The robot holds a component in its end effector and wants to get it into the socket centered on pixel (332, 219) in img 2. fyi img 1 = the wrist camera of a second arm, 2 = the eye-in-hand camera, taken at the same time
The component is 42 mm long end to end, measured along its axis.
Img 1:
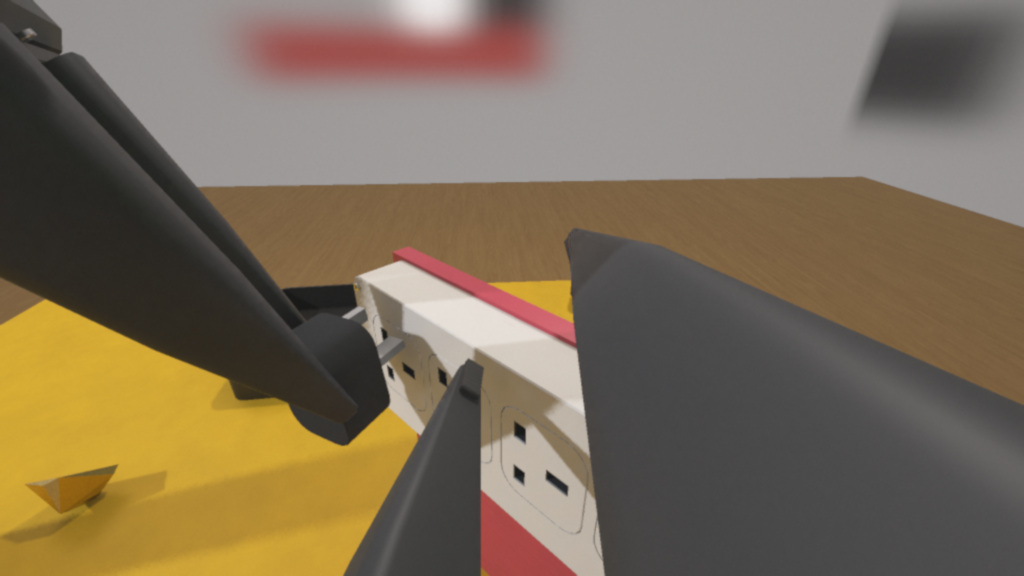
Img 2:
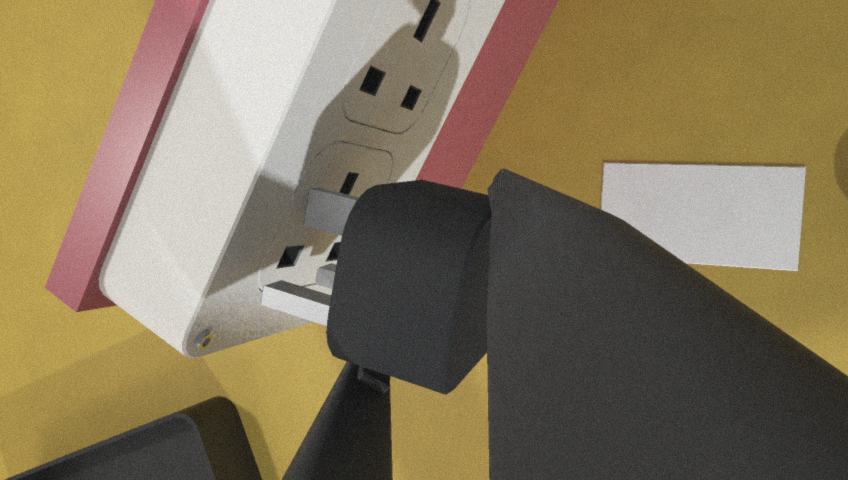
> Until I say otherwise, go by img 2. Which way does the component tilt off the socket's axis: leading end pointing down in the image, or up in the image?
down

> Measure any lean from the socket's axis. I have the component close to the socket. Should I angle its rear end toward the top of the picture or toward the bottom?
Bottom

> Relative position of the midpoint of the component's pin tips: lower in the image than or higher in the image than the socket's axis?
lower

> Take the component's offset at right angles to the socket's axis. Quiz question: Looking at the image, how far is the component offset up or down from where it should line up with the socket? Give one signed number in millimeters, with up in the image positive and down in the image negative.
-7.3 mm

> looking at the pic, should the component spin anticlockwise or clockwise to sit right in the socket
clockwise

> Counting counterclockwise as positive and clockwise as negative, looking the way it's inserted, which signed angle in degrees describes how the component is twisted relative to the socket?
4.5°

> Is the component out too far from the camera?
No
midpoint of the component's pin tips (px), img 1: [385, 337]
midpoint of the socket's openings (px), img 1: [399, 363]
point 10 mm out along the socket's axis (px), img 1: [380, 373]
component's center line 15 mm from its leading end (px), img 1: [360, 356]
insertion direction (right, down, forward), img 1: [0.69, -0.34, 0.64]
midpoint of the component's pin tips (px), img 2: [304, 239]
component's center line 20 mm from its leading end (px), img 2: [388, 263]
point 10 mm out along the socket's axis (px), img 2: [365, 239]
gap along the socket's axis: 3.1 mm
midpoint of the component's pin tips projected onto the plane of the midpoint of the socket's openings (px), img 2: [293, 232]
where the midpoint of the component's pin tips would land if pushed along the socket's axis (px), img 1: [391, 334]

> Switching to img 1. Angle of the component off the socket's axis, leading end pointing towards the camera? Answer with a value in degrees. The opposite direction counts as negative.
-10.9

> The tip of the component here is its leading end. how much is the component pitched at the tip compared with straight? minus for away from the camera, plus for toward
-10.9°
